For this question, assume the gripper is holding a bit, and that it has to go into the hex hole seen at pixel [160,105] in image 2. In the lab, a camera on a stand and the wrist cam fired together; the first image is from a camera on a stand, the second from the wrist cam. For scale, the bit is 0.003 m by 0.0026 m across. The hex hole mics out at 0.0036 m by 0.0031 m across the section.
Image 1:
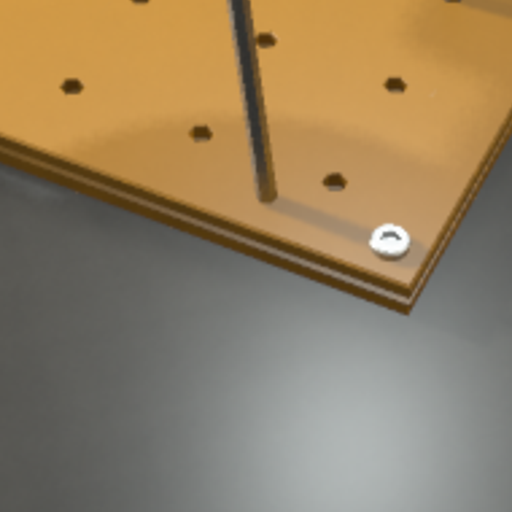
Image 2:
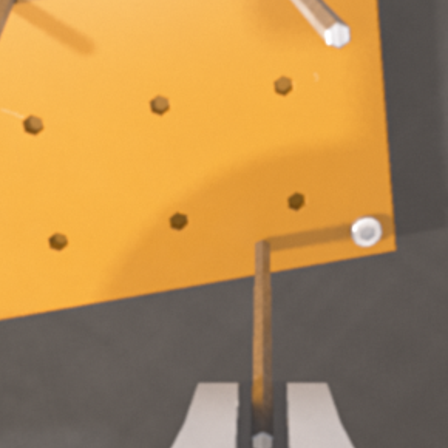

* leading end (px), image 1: (267, 197)
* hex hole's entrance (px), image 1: (266, 39)
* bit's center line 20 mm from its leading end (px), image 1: (251, 91)
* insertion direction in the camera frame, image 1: [-0.02, 0.69, 0.72]
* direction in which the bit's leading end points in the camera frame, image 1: [0.11, 0.73, 0.67]
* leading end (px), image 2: (262, 246)
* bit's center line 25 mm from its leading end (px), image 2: (262, 320)
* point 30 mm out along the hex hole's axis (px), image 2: (171, 172)
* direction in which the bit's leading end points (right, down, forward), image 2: [0.00, -0.37, 0.93]
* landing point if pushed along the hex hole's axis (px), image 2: (262, 245)
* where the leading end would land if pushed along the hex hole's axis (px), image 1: (267, 199)
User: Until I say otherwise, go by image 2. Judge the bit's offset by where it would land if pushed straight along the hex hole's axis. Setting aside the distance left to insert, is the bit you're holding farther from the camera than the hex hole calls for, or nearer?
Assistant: Farther
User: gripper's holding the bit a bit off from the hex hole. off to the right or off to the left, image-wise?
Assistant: to the right
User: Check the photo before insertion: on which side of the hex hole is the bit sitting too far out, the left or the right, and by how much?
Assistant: The right, 11 mm
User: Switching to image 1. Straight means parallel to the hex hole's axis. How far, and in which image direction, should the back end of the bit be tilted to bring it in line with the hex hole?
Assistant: 8° to the right
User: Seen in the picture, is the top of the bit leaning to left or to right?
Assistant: left
